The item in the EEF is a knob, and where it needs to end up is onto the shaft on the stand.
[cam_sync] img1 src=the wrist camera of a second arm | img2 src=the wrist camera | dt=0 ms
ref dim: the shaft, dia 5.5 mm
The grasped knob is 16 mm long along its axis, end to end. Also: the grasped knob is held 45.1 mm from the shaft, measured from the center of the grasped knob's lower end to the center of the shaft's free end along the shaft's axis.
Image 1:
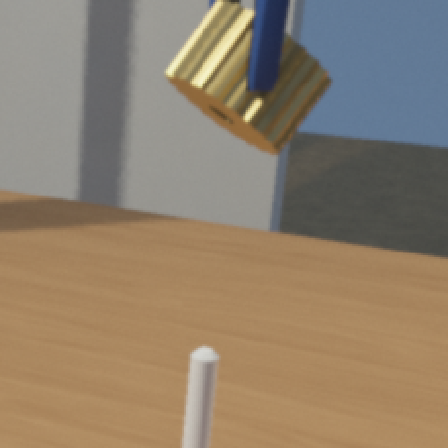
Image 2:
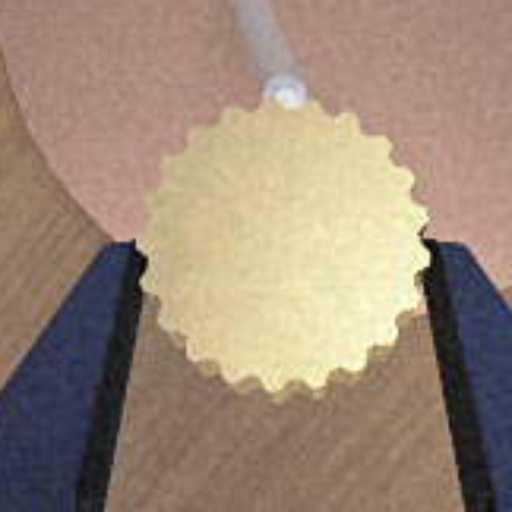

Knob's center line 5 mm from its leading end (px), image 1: (237, 92)
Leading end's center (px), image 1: (221, 114)
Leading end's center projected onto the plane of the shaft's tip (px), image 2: (237, 100)
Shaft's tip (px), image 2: (285, 99)
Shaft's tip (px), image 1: (205, 349)
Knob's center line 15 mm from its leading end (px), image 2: (282, 241)
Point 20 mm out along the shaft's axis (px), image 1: (214, 252)
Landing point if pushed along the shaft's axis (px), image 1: (200, 339)
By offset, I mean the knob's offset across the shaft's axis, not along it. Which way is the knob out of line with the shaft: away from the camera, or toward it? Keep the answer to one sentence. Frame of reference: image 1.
It is out of line away from the camera.
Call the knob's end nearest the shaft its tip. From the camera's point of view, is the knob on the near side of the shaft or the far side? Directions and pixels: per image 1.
The far side.
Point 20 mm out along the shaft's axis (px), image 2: (309, 162)
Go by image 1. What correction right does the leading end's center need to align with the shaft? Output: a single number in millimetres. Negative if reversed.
1.3
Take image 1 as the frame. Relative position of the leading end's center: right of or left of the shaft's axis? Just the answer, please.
Left
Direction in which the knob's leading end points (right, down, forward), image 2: [0.02, 0.35, 0.94]
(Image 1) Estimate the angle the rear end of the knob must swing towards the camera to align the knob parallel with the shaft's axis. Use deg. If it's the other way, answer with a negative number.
19
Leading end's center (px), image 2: (286, 265)
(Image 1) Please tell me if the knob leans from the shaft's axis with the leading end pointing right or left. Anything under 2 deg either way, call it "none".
Left
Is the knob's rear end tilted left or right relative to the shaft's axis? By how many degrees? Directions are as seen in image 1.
Right, 32 deg
